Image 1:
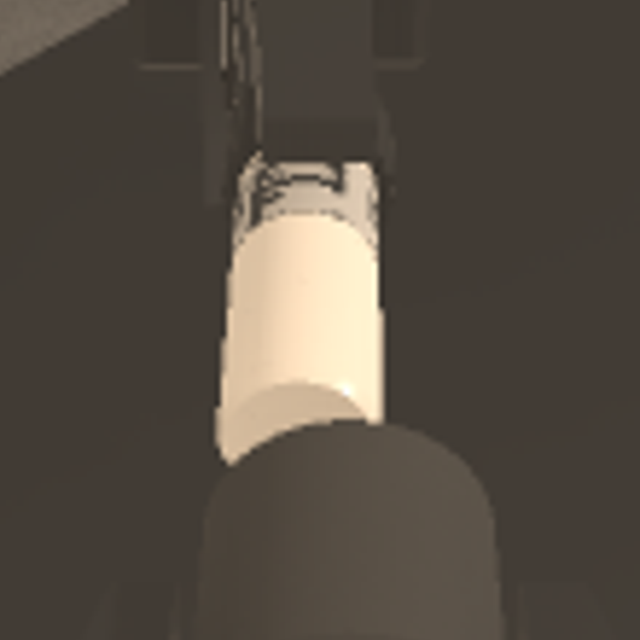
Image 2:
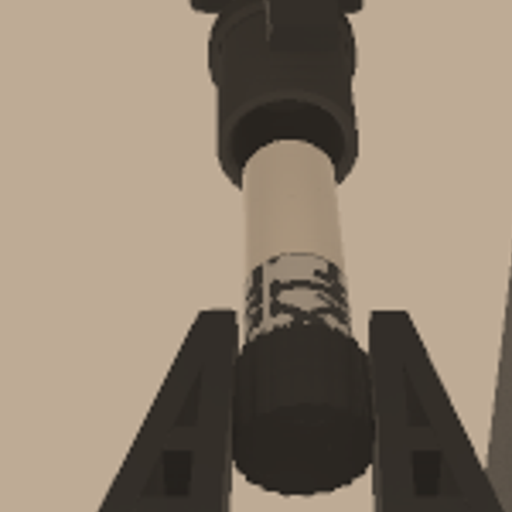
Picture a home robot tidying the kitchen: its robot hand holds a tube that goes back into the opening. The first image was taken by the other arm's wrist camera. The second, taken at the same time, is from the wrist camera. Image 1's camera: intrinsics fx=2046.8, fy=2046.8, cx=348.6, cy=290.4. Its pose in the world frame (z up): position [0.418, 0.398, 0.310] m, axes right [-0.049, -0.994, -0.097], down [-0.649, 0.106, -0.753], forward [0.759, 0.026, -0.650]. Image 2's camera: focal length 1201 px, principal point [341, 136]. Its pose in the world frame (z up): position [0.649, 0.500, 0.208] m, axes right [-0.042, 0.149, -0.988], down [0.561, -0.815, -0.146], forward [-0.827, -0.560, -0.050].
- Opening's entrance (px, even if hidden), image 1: [349, 534]
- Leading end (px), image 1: [299, 442]
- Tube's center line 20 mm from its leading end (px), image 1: [304, 288]
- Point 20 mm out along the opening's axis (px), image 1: [349, 363]
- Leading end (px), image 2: [288, 172]
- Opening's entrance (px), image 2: [288, 148]
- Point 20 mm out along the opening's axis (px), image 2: [294, 246]
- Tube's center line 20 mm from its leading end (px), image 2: [295, 279]
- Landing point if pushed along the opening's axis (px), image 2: [285, 128]
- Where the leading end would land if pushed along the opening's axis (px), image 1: [296, 529]
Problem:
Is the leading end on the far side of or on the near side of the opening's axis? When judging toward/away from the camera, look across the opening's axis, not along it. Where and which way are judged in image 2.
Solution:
Near side
